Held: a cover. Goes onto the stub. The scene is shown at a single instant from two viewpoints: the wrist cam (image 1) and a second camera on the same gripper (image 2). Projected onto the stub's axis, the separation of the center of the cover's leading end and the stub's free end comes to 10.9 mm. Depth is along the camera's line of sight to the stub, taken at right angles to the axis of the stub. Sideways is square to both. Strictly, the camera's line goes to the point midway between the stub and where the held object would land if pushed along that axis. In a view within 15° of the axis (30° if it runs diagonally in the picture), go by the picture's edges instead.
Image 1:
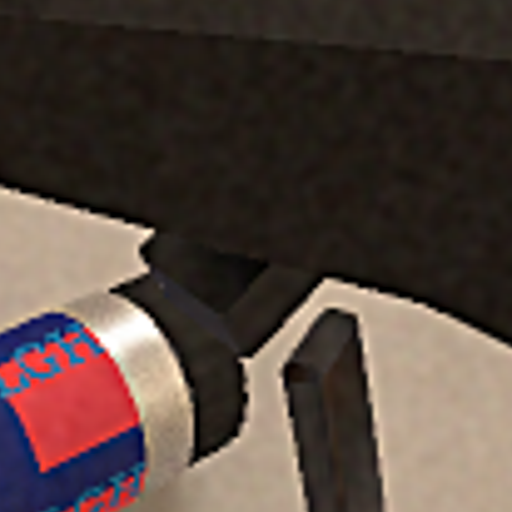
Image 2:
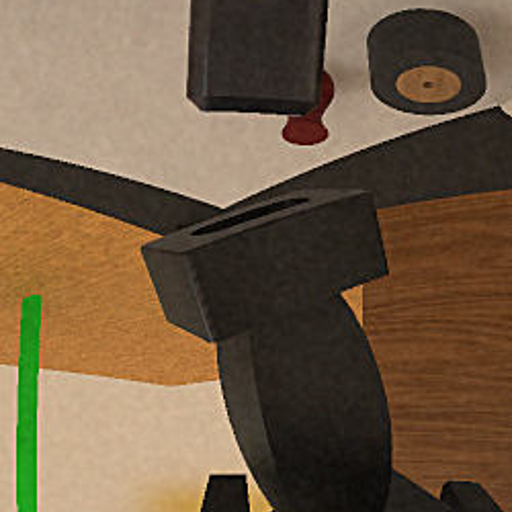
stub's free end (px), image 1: (318, 335)
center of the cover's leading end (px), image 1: (273, 258)
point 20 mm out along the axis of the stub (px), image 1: (289, 189)
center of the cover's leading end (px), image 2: (251, 214)
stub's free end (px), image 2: (252, 113)
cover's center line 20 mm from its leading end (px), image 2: (297, 378)
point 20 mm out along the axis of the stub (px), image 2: (242, 303)
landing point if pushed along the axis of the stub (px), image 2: (256, 114)
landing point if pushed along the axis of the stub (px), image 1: (289, 335)

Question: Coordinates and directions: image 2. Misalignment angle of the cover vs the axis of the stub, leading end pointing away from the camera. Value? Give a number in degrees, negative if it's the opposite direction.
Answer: -1

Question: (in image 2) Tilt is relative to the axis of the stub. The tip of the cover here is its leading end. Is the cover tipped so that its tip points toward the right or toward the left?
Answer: Its tip points toward the left.

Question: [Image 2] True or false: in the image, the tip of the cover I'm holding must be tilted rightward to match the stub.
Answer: True

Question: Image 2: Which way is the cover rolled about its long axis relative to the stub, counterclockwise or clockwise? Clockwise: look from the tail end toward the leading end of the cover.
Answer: clockwise
